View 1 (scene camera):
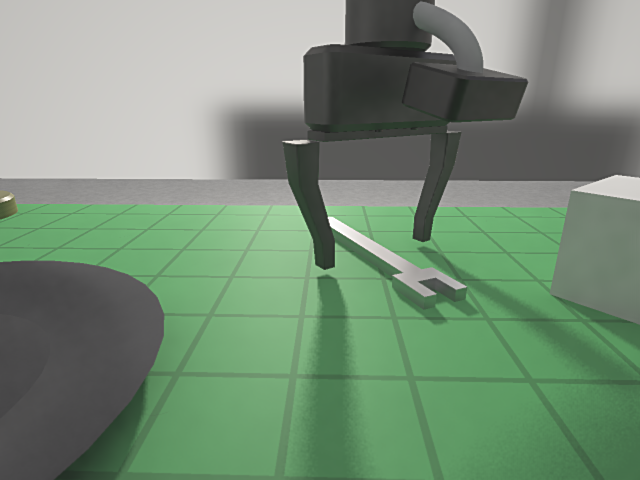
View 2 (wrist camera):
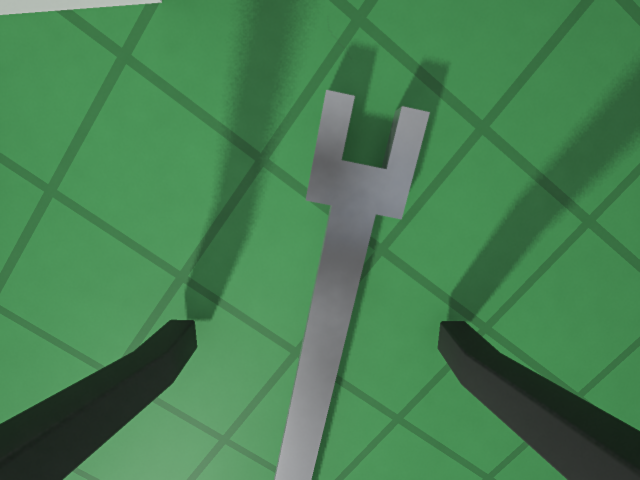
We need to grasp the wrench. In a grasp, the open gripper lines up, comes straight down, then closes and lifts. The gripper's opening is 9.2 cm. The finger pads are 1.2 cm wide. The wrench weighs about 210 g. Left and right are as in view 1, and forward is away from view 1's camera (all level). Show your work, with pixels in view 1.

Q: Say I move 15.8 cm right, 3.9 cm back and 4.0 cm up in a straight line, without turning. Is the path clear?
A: Path of the gripper's tip: [377, 251] to [623, 217]
Height above the table: 0.5 cm to 4.5 cm
After 14.8 cm, a finger hits the plastic block at [561, 235].
Answer: No
